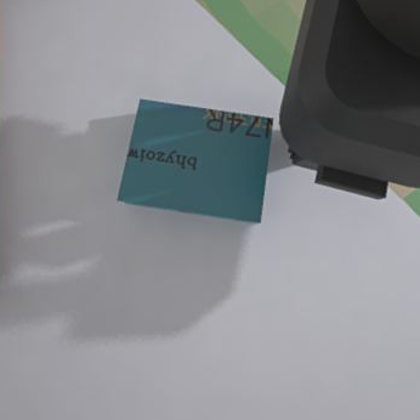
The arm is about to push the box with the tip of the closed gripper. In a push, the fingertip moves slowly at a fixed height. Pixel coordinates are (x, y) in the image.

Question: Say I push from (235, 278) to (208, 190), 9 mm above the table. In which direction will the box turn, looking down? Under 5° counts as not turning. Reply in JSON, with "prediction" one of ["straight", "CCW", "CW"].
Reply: {"prediction": "straight"}
